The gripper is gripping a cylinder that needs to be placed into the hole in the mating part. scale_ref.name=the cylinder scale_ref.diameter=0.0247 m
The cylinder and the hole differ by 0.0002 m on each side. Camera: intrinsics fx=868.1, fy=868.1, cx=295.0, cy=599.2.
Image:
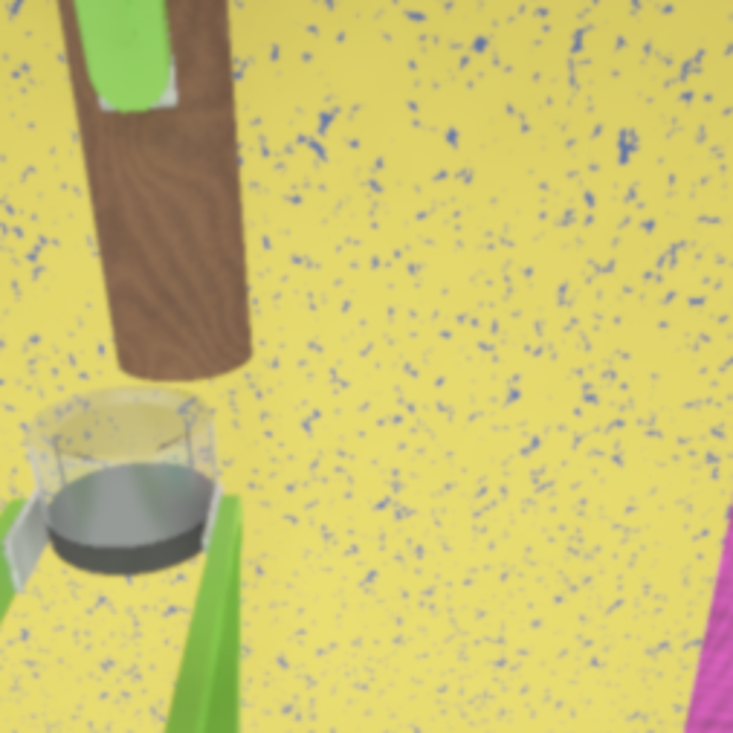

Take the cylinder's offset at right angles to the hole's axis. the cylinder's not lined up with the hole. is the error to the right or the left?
to the right
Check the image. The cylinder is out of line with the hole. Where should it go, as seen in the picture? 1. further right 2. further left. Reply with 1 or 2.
2
